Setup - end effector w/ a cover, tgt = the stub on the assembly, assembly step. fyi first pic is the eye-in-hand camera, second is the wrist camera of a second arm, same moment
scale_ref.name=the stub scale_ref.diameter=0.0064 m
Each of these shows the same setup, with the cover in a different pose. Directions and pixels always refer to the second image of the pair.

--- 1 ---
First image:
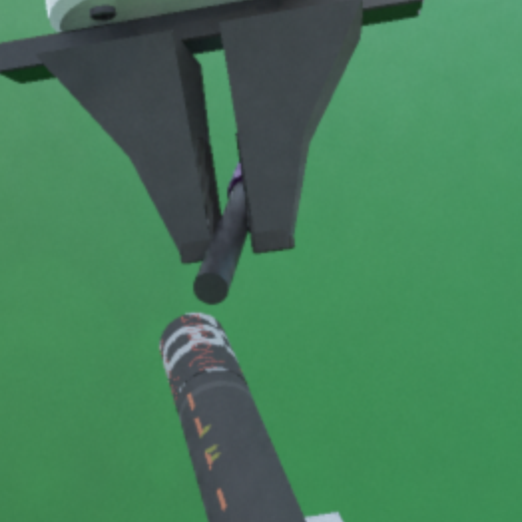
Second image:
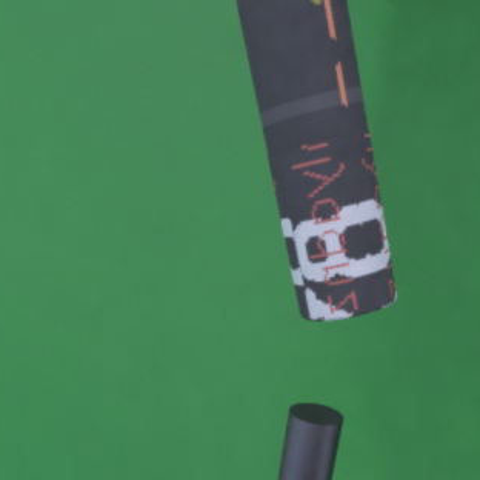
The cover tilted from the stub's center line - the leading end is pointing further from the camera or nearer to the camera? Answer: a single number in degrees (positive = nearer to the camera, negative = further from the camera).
0.1
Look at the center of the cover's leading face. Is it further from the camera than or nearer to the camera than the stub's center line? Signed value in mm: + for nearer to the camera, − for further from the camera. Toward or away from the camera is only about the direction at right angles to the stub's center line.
-3.7
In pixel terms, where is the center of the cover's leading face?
(348, 307)
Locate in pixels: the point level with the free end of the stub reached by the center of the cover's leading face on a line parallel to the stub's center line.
(330, 404)
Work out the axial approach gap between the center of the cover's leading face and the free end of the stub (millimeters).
12.2 mm

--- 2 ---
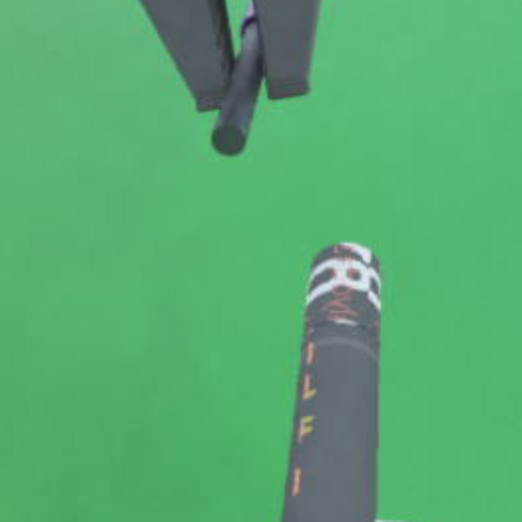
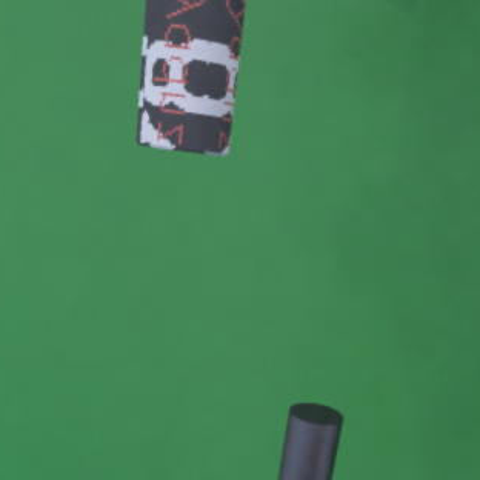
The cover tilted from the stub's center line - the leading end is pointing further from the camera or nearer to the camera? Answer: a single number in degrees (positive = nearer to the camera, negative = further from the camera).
0.0
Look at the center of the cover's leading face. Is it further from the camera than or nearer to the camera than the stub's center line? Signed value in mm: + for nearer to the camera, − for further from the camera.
-12.4
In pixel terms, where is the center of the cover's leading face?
(182, 150)
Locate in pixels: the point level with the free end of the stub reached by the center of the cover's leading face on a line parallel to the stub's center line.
(163, 358)
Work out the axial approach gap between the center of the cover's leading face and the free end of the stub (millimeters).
26.8 mm

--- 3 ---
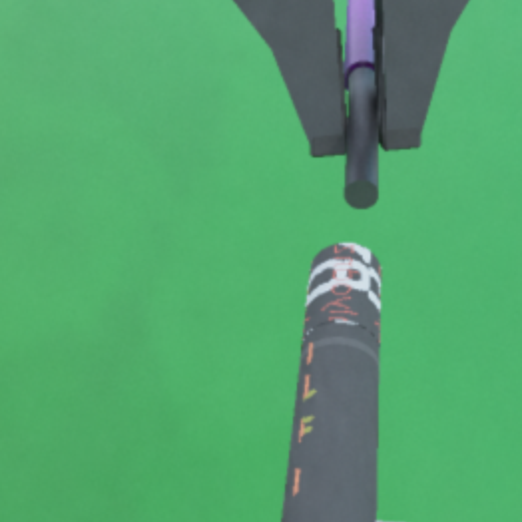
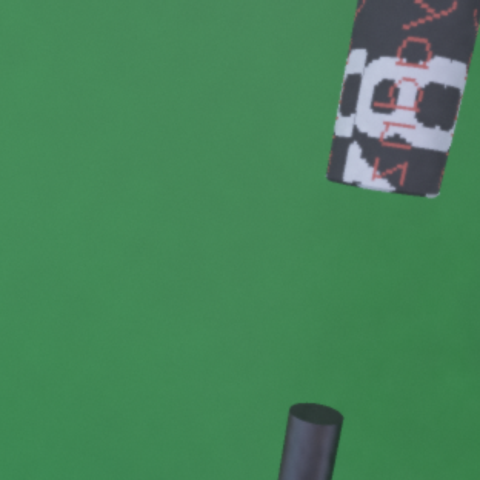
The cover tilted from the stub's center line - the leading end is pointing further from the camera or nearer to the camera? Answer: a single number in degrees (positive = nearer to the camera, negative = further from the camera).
-0.3
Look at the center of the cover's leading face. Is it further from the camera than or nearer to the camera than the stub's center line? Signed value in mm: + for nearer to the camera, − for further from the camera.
2.7
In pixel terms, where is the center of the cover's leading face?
(380, 188)
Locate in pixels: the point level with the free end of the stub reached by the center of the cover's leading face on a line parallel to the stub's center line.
(335, 426)
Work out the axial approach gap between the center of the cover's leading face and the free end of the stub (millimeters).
26.1 mm

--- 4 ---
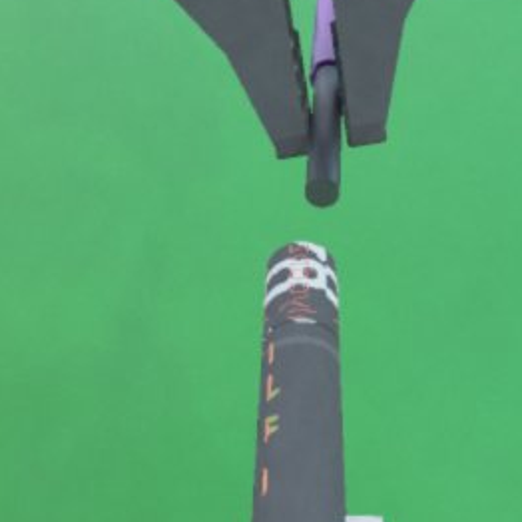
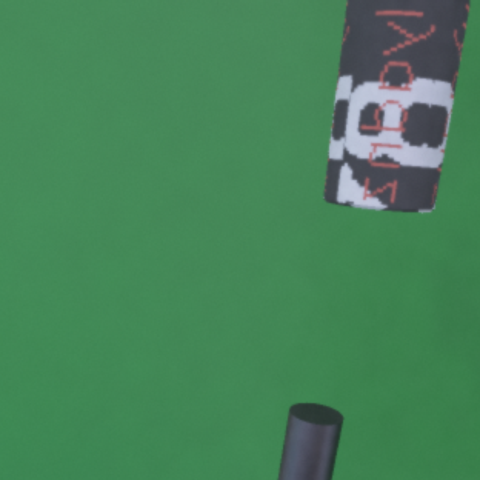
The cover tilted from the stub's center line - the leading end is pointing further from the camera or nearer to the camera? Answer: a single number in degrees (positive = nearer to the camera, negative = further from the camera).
0.1
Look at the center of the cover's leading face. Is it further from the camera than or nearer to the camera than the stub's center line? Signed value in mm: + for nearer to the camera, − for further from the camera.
1.3
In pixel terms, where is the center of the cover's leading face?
(377, 206)
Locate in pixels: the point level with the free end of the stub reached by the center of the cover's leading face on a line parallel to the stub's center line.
(336, 421)
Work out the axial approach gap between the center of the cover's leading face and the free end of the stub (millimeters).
24.2 mm
